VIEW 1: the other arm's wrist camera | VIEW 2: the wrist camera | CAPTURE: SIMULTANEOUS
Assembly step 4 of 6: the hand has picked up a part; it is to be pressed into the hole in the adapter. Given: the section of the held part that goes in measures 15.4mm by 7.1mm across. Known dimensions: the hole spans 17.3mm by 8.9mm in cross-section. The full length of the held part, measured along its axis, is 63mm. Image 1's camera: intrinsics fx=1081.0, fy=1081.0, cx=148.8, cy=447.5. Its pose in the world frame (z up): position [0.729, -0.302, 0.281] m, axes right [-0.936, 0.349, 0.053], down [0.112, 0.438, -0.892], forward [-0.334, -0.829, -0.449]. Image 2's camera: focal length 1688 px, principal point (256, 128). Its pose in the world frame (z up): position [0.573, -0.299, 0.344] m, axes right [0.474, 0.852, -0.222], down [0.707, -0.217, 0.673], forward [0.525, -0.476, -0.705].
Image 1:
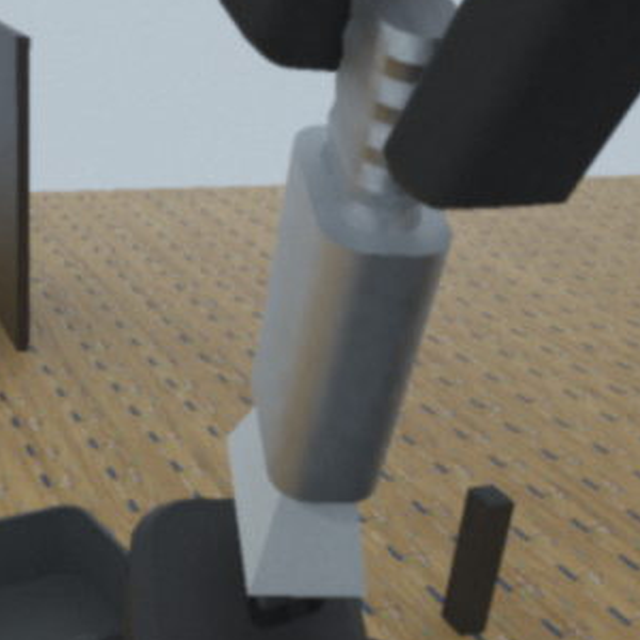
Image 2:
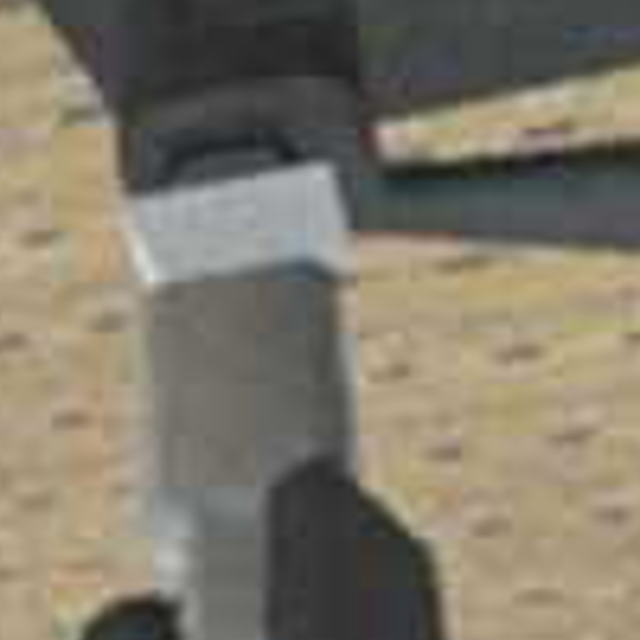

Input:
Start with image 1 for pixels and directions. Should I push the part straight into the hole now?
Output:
Yes. It's lined up and straight, so guide it straight in.
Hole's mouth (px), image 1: (281, 568)
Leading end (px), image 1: (281, 558)
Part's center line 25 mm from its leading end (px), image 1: (320, 389)
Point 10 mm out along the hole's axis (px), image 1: (295, 507)
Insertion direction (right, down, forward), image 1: [-0.07, 0.73, 0.68]
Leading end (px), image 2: (231, 177)
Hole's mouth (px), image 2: (232, 166)
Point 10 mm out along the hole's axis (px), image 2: (236, 227)
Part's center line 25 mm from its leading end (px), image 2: (242, 342)
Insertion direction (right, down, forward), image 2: [-0.06, -0.64, 0.76]
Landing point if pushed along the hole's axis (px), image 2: (230, 167)
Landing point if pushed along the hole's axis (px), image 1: (279, 567)
